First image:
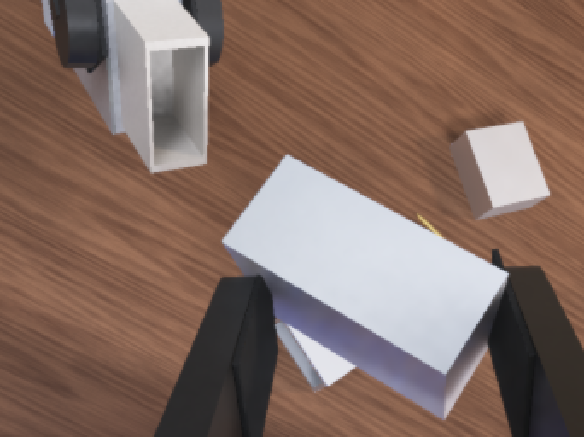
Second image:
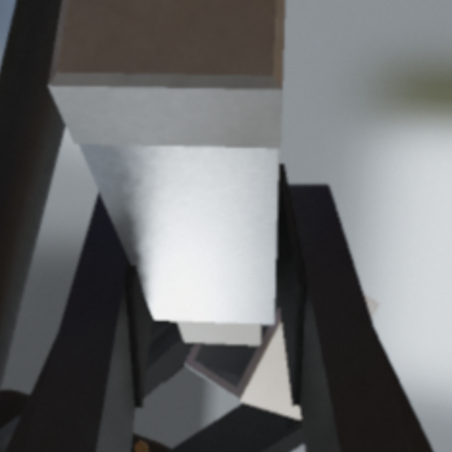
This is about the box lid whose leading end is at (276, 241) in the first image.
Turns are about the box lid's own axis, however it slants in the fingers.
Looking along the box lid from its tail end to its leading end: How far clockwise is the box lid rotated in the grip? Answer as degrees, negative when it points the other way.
-6.3

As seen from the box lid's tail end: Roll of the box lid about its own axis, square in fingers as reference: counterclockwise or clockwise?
counterclockwise

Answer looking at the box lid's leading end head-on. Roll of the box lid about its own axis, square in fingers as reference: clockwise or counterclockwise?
clockwise

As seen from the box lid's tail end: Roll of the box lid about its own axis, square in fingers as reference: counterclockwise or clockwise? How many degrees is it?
6.3 degrees counterclockwise
